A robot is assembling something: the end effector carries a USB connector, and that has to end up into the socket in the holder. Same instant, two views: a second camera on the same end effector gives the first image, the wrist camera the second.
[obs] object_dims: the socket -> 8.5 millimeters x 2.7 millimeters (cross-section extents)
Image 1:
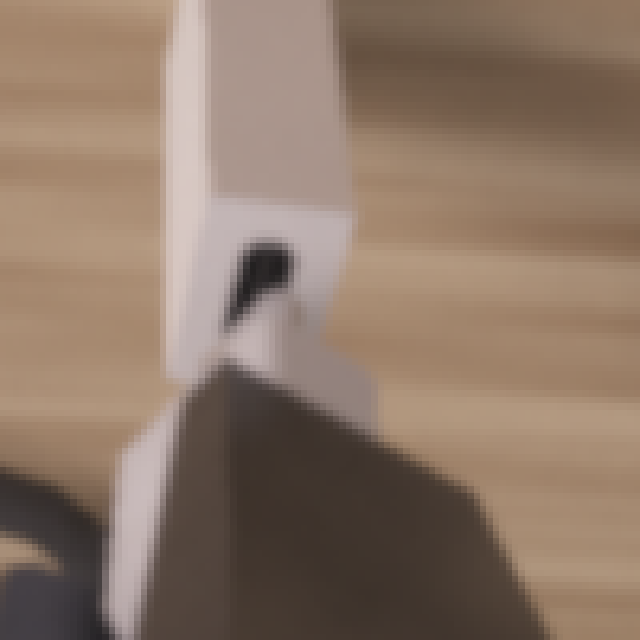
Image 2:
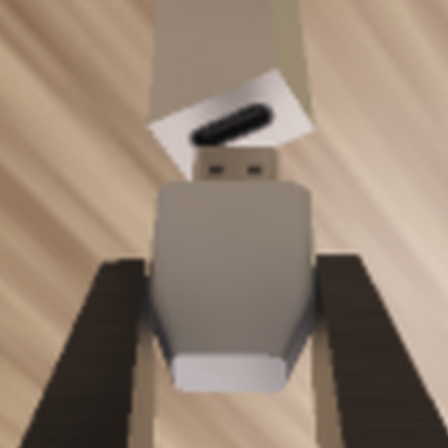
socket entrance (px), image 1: (257, 299)
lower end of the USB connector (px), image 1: (248, 338)
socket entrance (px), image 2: (231, 127)
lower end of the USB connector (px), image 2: (236, 152)
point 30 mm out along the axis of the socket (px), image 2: (238, 381)
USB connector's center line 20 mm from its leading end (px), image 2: (230, 330)
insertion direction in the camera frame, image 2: [-0.01, -0.59, 0.81]
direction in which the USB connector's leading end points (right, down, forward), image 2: [0.04, -0.66, 0.75]
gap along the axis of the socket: 3.2 mm
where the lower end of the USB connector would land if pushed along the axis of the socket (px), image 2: (235, 131)
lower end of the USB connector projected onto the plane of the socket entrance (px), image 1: (247, 299)
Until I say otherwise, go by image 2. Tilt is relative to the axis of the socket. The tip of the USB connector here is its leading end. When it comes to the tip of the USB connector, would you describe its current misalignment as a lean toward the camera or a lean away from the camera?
Toward
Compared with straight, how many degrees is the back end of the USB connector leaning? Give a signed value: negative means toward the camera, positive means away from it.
+5°
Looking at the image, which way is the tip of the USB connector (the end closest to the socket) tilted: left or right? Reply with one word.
right
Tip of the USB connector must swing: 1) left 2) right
1
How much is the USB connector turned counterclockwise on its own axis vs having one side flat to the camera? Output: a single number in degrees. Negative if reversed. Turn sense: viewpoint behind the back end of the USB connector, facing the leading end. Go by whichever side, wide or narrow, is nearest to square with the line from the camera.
2
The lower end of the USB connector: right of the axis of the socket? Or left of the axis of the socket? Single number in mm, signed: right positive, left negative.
0.4
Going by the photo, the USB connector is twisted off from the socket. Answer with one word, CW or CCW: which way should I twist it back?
CCW
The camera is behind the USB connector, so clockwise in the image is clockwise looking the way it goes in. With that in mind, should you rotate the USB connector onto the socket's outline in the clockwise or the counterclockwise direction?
Rotate it in the counterclockwise direction.
